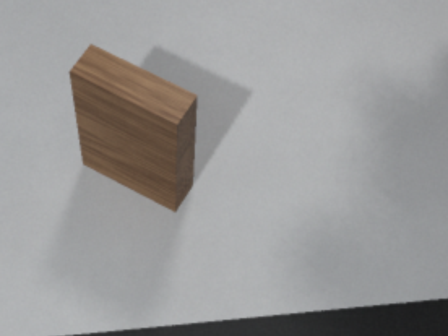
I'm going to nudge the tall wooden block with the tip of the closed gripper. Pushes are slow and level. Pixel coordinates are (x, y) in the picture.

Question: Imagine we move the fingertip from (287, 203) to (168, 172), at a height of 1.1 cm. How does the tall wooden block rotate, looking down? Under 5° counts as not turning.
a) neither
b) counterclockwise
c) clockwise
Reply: a

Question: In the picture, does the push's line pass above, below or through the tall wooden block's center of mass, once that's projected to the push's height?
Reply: Through it

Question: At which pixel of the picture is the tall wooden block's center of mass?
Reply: (135, 132)
